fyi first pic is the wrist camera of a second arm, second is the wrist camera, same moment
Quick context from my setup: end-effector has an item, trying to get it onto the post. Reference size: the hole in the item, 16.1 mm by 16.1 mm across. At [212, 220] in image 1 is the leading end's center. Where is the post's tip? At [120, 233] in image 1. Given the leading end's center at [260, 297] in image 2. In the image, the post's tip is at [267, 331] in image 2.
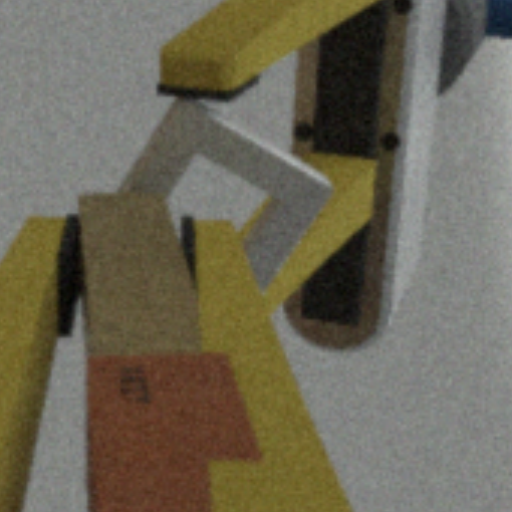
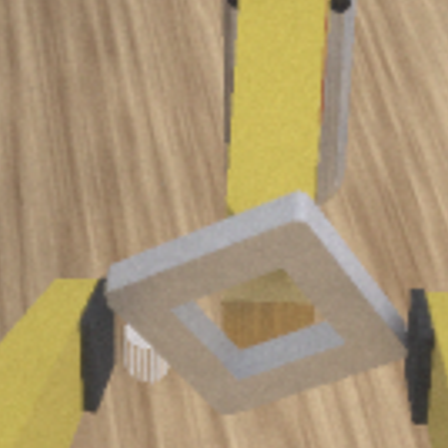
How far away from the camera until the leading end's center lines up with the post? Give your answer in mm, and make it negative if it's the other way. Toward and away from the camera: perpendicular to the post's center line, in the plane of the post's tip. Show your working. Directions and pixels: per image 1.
Image 1: leading end at [212, 220], post at [120, 233]
Image 2: leading end at [260, 297], post at [267, 331]
Let g be the gap along the axis, d the offset away from image 1's camera, and s the offset to the right in image 1
s ≈ 14.0 mm
In image 1 it looks -0.6 mm out along the axis: 0.36 g - 0.93 d + 0.11 s = -0.6
In image 2 it looks -4.4 mm out along the axis: 0.76 g - 0.17 d - 0.63 s = -4.4
Solving: g = 6.9 mm, d = 5.0 mm
=> -5.0
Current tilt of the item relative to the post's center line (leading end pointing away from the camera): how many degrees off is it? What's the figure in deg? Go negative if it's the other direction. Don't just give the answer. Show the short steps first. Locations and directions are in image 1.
Leading end at [212, 220]
10 mm back along its center line: [203, 199]
If it were straight, that would be at [203, 199]
The difference has a component of 0.4 px toward the camera
At about 5.68 px/mm, that's 0.4 / 5.68 = 0.1 mm
Its rear end leans asin(0.1 / 10) = 1° that way, so its leading end points away from the camera
=> 1
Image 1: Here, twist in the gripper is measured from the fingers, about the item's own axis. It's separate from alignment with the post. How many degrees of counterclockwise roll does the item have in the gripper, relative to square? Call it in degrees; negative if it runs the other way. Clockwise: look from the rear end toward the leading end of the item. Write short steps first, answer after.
Across its leading end, its midline runs from [163, 292] to [262, 144]
Square in the fingers, that would run from [209, 303] to [215, 131]
So it's rolled about 31° counterclockwise
=> 31
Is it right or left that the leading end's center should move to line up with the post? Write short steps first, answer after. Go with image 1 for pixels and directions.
Leading end at [212, 220], post at [120, 233]
Gap along the axis ≈ 6.9 mm
Pushed straight on, it lands at [218, 235]
Its miss has a component of 93.2 px right
Scale that way ≈ 6.65 px/mm
Offset = 93.2 / 6.65 = 14.0 mm
=> Left
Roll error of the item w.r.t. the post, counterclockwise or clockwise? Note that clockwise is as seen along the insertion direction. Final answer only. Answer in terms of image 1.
Counterclockwise
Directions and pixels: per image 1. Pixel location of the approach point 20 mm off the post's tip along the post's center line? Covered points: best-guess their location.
[112, 190]
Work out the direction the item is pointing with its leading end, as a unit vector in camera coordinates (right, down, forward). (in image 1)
[0.10, 0.35, -0.93]
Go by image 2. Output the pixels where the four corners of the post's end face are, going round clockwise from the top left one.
[221, 300], [314, 303], [311, 362], [223, 358]
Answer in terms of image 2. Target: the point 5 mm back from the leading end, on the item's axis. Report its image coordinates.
[259, 326]
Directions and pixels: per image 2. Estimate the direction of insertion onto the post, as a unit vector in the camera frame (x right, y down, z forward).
[0.03, -0.77, 0.64]
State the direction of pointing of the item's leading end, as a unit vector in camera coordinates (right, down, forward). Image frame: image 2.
[0.03, -0.78, 0.63]
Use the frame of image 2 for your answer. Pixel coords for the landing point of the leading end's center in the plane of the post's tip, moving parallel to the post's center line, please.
[263, 258]
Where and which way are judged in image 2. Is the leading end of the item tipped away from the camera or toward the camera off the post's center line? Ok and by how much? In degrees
1 degree toward
